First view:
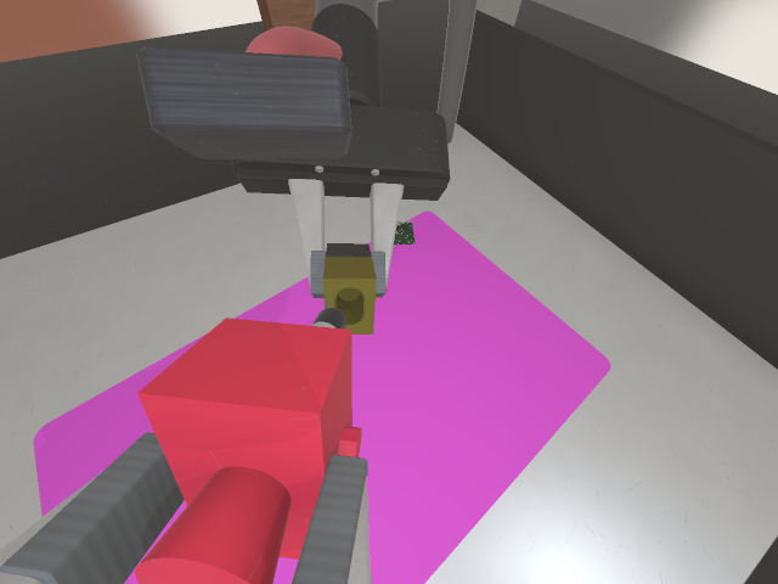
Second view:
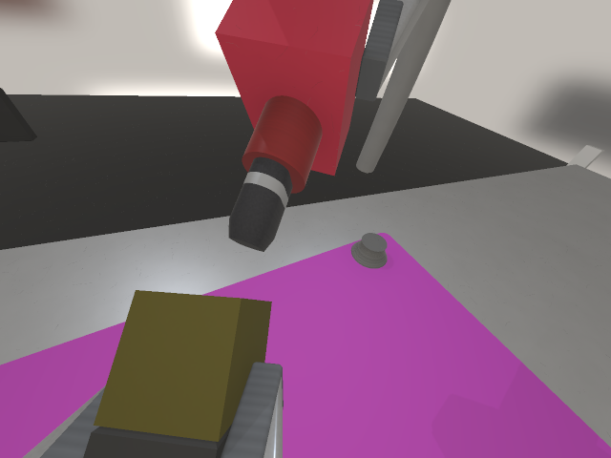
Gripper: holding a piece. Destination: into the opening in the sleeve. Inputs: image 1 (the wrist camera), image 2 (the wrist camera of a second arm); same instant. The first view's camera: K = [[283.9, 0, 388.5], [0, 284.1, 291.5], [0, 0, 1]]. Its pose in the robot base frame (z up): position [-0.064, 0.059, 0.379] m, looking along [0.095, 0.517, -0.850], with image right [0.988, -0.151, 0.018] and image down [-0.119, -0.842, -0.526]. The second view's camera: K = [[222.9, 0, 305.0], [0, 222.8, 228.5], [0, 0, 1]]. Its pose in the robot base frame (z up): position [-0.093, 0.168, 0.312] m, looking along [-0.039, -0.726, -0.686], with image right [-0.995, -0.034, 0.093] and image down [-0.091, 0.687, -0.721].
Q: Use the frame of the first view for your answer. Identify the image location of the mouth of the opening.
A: (350, 308)
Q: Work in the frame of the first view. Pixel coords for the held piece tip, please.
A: (335, 322)
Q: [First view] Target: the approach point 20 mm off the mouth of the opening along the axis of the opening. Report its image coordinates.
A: (351, 331)
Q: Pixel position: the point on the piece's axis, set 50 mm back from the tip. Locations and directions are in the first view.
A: (294, 406)
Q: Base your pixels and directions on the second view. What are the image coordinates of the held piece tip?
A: (247, 245)
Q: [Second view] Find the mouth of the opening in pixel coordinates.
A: (219, 297)
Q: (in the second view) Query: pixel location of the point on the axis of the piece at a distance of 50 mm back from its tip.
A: (295, 120)
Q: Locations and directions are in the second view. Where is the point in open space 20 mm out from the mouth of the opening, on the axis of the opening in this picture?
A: (230, 236)
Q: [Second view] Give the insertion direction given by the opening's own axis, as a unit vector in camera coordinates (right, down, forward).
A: [-0.07, 0.94, -0.33]
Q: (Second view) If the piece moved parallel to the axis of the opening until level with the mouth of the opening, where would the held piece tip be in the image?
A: (238, 298)
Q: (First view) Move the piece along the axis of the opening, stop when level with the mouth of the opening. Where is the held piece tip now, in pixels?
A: (335, 304)
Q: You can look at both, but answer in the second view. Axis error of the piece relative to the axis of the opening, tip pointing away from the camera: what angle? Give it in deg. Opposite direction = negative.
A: 9
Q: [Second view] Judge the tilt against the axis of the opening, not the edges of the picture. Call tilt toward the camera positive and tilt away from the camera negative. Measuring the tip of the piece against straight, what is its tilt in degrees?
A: -9°
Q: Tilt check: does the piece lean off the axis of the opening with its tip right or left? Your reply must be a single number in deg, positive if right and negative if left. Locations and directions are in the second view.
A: -11
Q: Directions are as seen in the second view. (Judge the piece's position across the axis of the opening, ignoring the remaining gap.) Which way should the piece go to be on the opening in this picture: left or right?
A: left
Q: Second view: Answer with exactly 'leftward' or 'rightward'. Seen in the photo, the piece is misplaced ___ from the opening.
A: rightward
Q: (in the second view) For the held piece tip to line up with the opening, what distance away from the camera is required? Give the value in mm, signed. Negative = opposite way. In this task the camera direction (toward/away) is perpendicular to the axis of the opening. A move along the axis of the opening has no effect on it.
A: 5.5
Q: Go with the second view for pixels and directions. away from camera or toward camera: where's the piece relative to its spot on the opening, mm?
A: toward camera, 5.5 mm
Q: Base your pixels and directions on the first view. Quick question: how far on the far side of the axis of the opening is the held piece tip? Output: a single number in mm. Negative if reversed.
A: -2.9
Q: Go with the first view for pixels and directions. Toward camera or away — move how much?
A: 2.9 mm away from the camera.
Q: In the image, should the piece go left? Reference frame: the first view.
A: No
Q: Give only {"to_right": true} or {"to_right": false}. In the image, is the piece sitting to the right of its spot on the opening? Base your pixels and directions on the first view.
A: {"to_right": false}
